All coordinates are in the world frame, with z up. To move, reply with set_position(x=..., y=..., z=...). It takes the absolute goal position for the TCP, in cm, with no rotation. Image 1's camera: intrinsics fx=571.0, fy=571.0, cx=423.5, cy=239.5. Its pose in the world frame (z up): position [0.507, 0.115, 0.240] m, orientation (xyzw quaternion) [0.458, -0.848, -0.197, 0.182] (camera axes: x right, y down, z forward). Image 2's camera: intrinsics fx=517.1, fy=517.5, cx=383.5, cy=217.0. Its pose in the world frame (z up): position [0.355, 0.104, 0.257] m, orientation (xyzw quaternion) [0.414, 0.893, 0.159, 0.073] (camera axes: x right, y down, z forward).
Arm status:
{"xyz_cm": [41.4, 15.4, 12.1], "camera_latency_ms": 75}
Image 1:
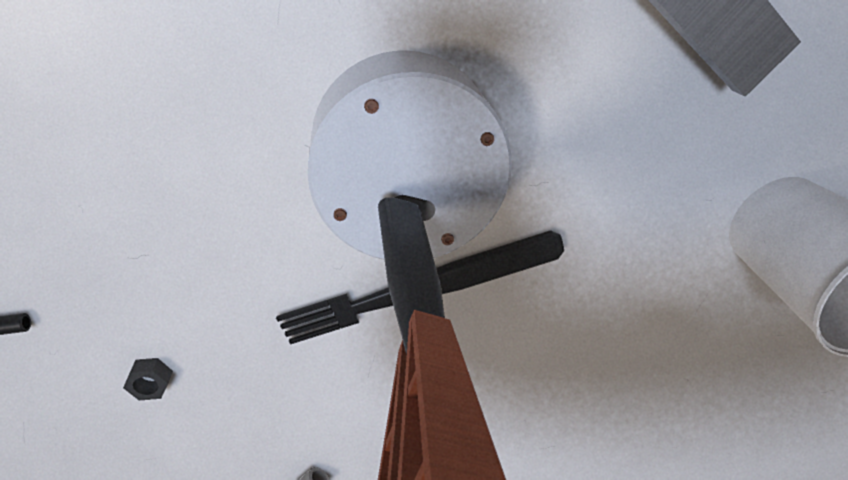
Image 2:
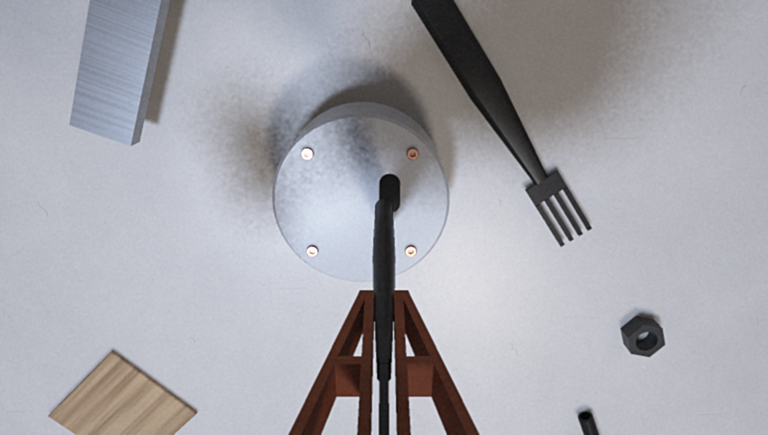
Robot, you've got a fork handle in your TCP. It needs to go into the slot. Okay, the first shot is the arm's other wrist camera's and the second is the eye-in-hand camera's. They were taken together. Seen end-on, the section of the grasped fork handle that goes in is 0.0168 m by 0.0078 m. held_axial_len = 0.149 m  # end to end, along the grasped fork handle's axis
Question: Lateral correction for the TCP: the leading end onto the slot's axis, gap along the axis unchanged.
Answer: set_position(x=40.7, y=15.1, z=12.1)
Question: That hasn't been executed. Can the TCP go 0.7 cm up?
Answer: set_position(x=41.4, y=15.4, z=12.8)
